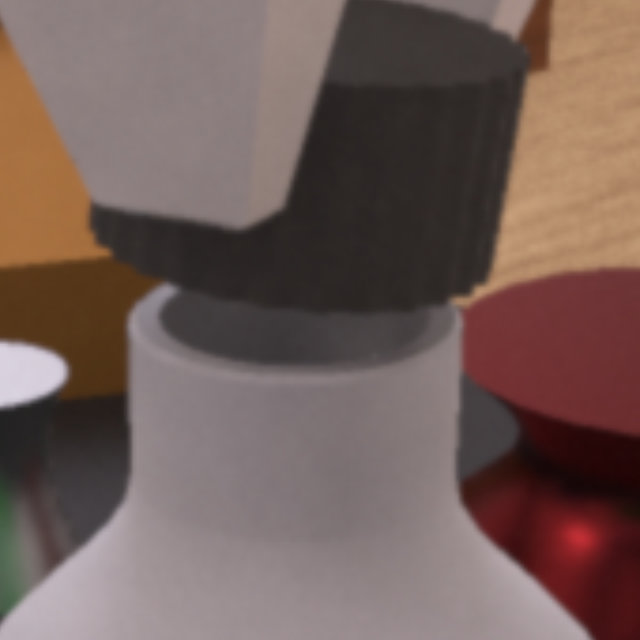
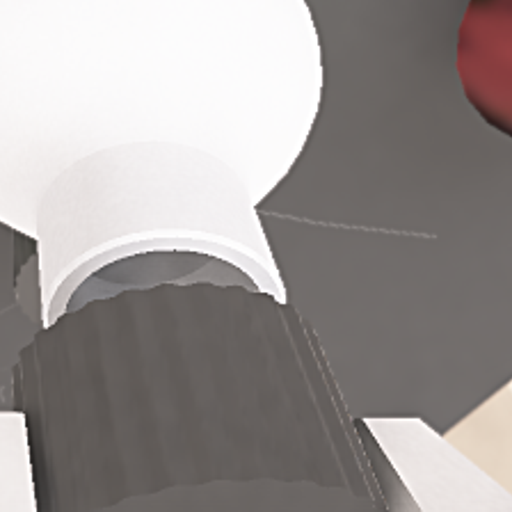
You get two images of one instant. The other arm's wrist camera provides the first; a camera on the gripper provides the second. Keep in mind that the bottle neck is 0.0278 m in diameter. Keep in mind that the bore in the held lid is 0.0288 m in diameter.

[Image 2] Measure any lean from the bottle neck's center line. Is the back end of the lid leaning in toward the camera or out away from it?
away

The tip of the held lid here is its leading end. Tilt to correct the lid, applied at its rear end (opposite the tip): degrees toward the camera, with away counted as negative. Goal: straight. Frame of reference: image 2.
6.4°

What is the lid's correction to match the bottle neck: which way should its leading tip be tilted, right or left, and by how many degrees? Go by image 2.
Right, 2.4 degrees

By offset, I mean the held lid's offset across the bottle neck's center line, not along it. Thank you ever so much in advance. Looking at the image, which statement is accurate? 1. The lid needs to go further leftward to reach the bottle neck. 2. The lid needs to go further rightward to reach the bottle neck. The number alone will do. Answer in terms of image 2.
2

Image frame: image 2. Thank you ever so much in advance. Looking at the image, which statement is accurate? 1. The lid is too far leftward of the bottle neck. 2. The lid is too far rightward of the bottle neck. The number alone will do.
1
